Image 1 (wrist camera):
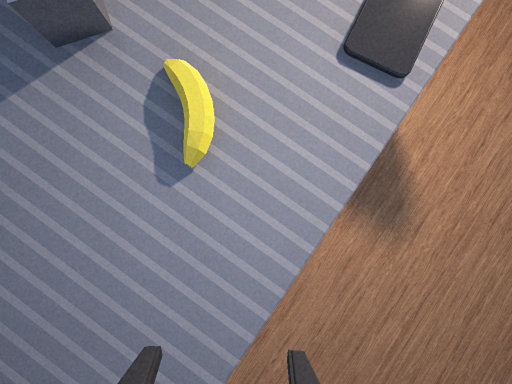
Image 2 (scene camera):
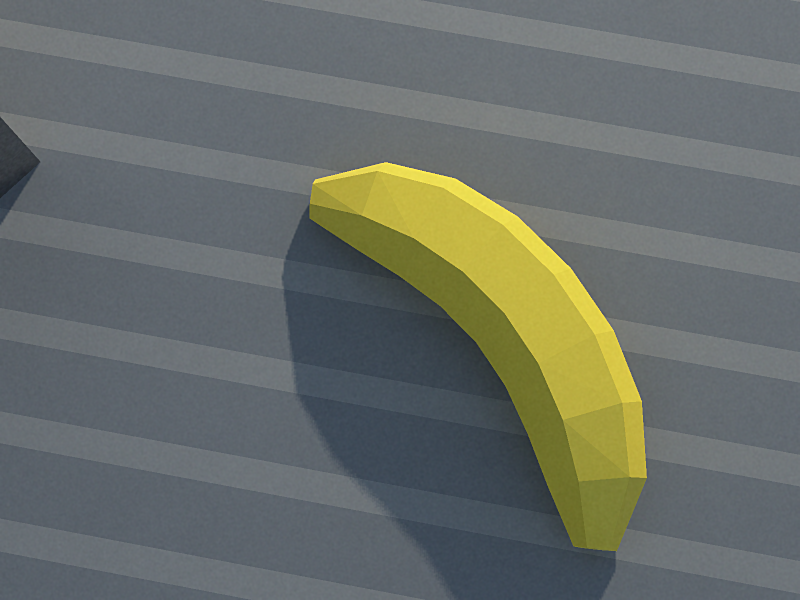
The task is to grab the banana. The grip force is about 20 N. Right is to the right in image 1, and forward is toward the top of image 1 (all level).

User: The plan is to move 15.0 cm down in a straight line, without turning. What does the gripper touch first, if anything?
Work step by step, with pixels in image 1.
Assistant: Path of the gripper's tip: (224, 352) to (240, 282)
Height above the table: 17.3 cm to 2.3 cm
Nothing is in the way.
Answer: Nothing
